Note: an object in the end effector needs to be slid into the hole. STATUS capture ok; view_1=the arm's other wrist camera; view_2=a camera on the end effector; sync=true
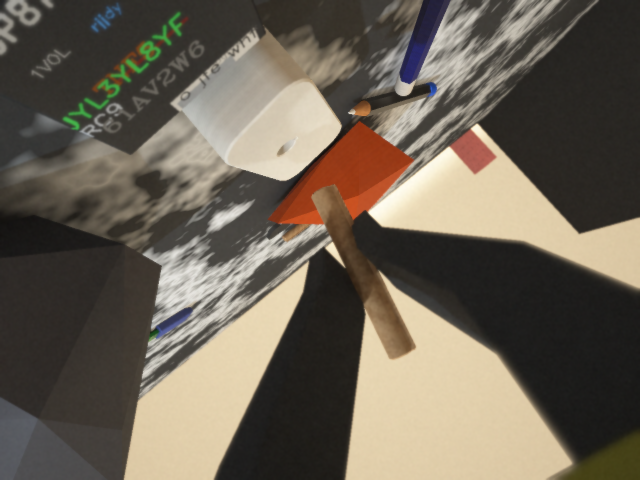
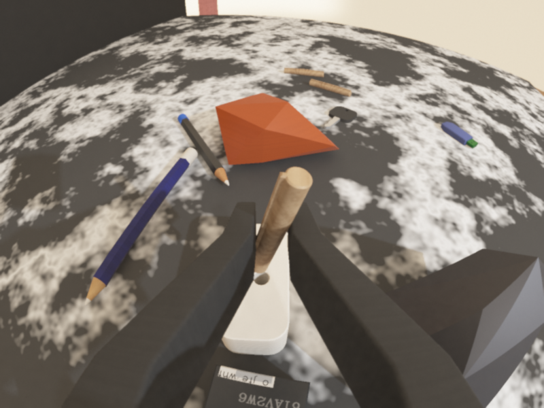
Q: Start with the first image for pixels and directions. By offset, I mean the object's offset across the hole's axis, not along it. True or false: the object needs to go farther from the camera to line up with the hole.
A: True
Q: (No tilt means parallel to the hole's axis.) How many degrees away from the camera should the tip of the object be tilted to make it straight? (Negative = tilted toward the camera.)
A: -5.8°
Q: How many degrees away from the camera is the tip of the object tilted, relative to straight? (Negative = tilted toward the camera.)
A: 5.8°
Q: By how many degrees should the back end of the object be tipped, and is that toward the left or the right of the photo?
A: 13.9°, toward the right.
